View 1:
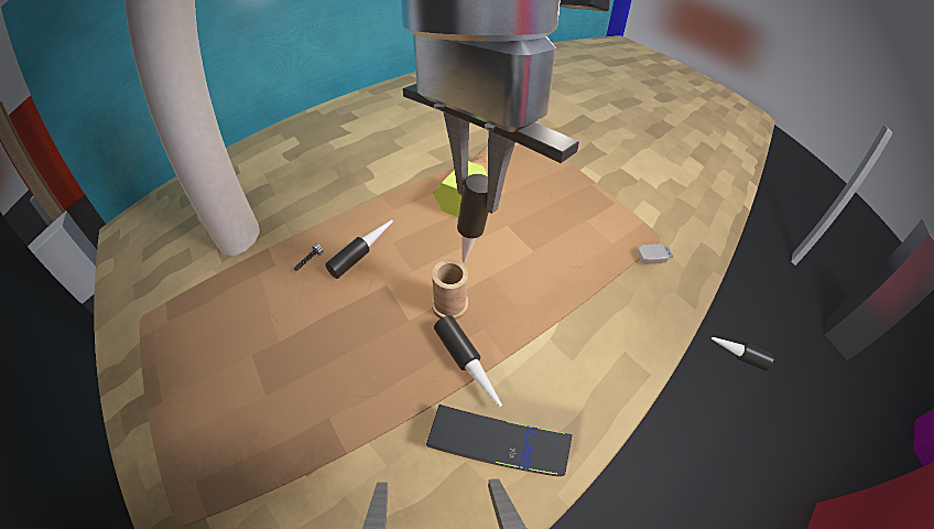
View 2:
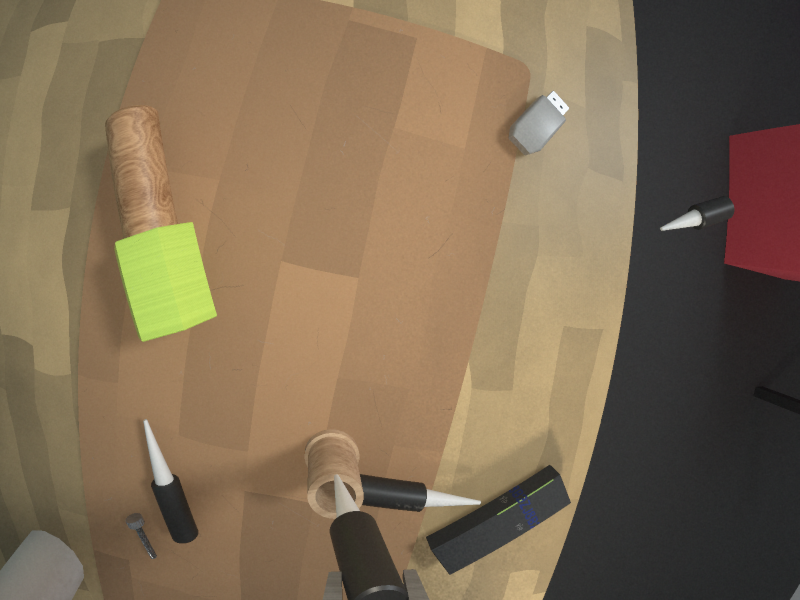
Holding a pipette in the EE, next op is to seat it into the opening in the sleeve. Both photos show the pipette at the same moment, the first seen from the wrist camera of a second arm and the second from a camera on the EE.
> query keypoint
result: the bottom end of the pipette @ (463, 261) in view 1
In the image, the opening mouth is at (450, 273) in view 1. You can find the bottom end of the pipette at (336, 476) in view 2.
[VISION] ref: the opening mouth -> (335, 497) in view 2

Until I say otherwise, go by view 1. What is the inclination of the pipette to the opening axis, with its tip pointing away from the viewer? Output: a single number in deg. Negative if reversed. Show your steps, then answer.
If it were straight, the pipette would be seen about 38° from end-on
It's seen about 34° from end-on
Its rear end leans 38 - 34 = 4° toward the viewer, so its tip points away from the viewer
So: 4

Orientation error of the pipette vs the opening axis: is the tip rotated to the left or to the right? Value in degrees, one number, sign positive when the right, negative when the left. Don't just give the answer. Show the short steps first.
Tip at (463, 261)
50 mm back along its center line: (472, 217)
If it were straight, that would be at (466, 212)
The difference has a component of 6.0 px to the right
At about 1.57 px/mm, that's 6.0 / 1.57 = 3.8 mm
Its rear end leans asin(3.8 / 50) = 4° that way, so its tip points to the left
So: -4

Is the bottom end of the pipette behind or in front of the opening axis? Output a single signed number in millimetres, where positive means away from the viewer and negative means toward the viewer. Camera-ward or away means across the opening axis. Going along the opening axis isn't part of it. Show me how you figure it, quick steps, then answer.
View 1: tip at (463, 261), opening at (450, 273)
View 2: tip at (336, 476), opening at (335, 497)
Let g be the gap along the axis, d the offset away from view 1's camera, and s the offset to the right in view 1
s ≈ 9.9 mm
In view 1 it looks 9.3 mm out along the axis: 0.59 g + 0.81 d - 0.03 s = 9.3
In view 2 it looks -9.5 mm out along the axis: 0.57 g - 0.62 d - 0.54 s = -9.5
Solving: g = 3.1 mm, d = 9.6 mm
So: 9.6
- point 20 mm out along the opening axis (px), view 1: (450, 256)
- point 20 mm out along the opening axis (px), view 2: (338, 522)
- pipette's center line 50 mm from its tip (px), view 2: (359, 546)
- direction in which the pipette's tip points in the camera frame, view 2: [-0.30, -0.13, 0.94]
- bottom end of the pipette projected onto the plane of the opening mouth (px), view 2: (336, 473)
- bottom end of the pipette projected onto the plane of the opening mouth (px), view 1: (463, 263)
